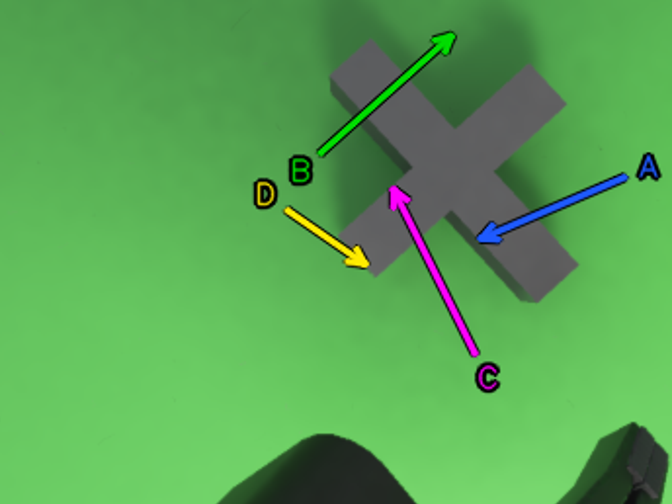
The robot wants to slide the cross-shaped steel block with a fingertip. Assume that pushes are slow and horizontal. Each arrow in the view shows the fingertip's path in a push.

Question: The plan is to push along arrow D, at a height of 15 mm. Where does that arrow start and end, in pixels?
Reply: From (287, 210) to (364, 264)

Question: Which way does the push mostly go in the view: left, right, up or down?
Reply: right

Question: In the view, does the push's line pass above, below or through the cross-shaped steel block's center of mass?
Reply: Below it

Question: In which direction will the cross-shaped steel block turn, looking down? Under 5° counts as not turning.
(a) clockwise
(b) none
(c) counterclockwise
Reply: c
